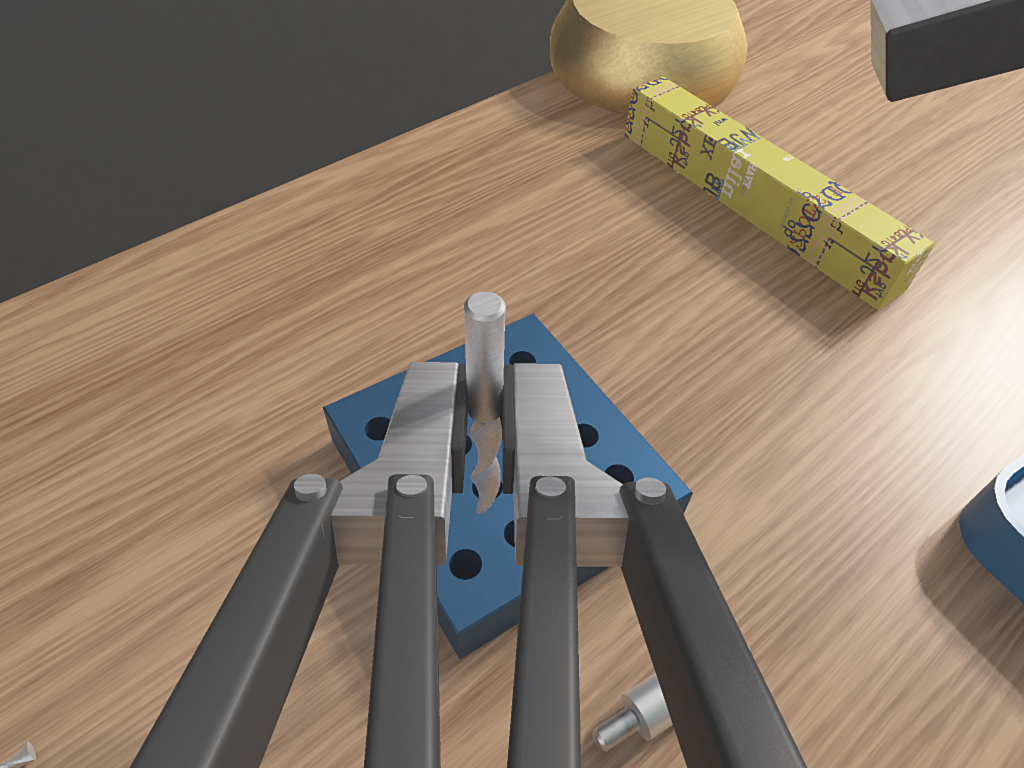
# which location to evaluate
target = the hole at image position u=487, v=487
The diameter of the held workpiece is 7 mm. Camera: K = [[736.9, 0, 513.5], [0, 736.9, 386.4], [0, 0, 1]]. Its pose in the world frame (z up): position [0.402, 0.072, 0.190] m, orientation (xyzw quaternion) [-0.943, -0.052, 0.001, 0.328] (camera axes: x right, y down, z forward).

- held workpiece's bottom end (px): (485, 502)
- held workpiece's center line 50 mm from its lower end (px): (484, 367)
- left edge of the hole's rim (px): (471, 487)
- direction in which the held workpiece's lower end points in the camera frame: [-0.03, 0.62, 0.78]
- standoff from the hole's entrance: 0.0168 m
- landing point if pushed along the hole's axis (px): (485, 535)
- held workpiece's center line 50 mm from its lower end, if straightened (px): (485, 368)
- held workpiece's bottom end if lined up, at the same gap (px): (487, 452)

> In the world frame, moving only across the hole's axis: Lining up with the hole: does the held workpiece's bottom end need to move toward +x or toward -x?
-x

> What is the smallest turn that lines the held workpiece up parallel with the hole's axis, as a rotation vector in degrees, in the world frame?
[0, 0, 0]

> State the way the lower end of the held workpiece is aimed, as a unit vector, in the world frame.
[0.00, 0.00, -1.00]

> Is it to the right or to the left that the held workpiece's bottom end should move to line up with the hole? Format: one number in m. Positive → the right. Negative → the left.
0.0004

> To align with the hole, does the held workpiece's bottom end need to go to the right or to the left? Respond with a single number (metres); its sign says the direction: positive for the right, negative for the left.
0.0004

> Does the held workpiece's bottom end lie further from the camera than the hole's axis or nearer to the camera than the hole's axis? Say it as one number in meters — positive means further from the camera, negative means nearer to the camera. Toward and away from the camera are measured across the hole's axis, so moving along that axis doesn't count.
-0.0142

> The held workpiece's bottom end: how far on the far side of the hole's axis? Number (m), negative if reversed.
-0.0142

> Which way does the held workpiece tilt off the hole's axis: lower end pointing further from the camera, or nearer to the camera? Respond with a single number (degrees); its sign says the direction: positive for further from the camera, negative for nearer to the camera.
0
